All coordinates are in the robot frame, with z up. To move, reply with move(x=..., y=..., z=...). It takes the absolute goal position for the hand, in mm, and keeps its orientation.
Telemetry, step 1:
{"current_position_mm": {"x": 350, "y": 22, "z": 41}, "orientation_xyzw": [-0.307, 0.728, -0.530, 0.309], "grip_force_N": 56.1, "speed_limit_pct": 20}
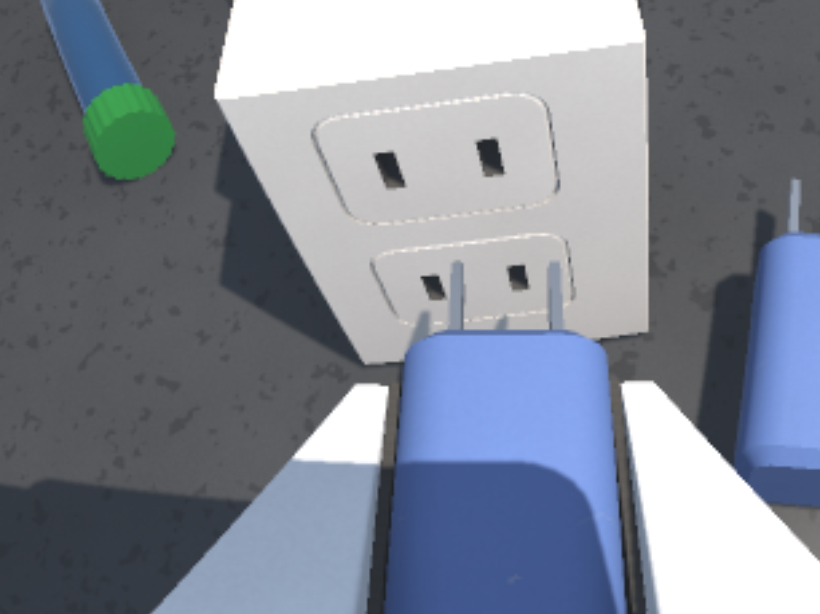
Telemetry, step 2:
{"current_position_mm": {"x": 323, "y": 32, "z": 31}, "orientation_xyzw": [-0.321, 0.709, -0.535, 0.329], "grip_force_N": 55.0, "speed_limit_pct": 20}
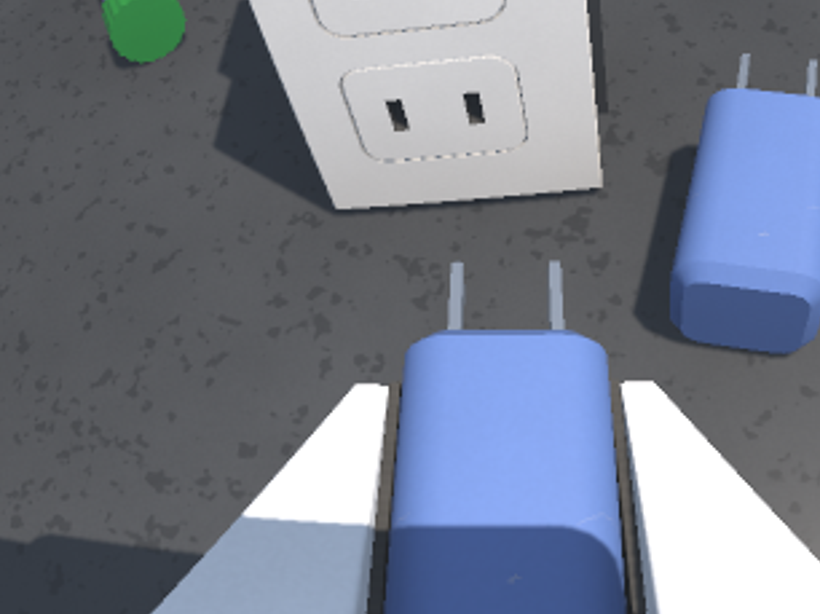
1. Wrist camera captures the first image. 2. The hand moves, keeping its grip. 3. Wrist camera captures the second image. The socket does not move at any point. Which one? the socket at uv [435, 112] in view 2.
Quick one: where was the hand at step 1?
{"x": 350, "y": 22, "z": 41}
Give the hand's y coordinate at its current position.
32
